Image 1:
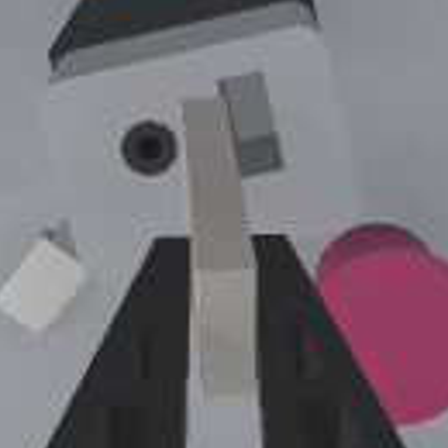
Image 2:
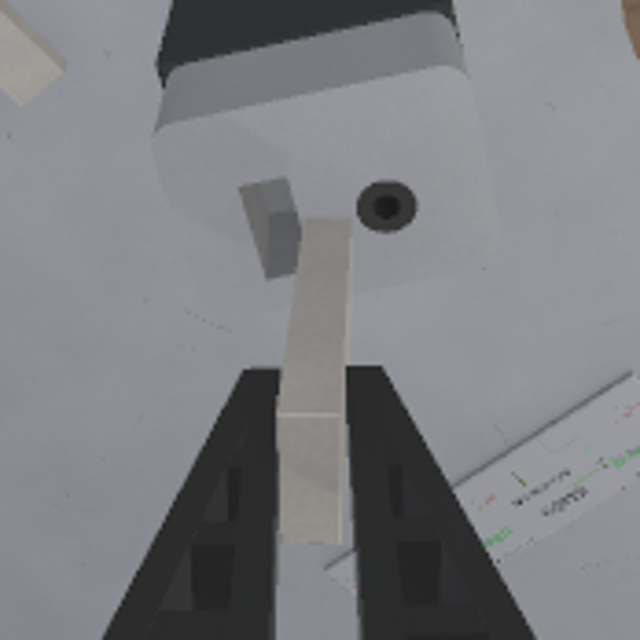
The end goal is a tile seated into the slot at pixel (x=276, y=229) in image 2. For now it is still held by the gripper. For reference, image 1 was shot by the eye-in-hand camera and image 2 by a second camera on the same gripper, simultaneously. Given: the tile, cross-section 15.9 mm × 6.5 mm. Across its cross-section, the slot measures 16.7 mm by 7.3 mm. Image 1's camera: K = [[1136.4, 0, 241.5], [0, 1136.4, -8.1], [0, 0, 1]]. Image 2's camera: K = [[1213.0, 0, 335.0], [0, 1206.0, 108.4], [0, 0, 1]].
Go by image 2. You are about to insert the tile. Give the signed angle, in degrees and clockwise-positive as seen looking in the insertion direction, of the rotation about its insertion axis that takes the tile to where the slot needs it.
-12°

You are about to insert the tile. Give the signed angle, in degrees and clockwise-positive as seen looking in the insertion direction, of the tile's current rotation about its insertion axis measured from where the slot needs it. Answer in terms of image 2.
+12°

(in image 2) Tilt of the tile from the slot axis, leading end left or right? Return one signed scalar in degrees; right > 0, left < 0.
+4

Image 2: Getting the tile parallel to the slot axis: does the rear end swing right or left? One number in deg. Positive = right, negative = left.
+4

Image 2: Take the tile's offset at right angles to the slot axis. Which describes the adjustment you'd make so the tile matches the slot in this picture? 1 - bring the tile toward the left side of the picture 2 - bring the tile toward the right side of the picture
1

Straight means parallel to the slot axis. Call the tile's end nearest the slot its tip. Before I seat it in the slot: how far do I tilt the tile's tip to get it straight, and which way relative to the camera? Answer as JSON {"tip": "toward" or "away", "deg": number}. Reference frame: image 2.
{"tip": "toward", "deg": 7}

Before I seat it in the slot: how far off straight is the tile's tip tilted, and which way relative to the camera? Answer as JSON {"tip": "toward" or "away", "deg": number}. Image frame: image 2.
{"tip": "away", "deg": 7}
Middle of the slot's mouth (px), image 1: (251, 125)
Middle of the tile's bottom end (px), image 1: (204, 146)
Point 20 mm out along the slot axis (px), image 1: (256, 167)
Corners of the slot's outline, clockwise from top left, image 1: (216, 80), (262, 69), (285, 168), (240, 179)
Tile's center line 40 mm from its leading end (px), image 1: (222, 293)
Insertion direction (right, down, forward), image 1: [-0.02, -0.18, 0.98]
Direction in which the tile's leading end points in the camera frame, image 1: [-0.09, -0.30, 0.95]
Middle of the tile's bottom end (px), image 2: (328, 268)
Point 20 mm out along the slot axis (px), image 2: (273, 308)
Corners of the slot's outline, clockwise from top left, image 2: (237, 186), (287, 176), (313, 270), (266, 280)
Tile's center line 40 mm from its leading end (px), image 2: (313, 434)
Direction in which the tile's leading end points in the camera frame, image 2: [0.03, -0.33, 0.94]
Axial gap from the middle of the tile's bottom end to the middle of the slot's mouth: 10.6 mm
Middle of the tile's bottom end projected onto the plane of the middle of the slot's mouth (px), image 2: (326, 228)
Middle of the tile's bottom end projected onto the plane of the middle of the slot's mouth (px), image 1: (204, 125)
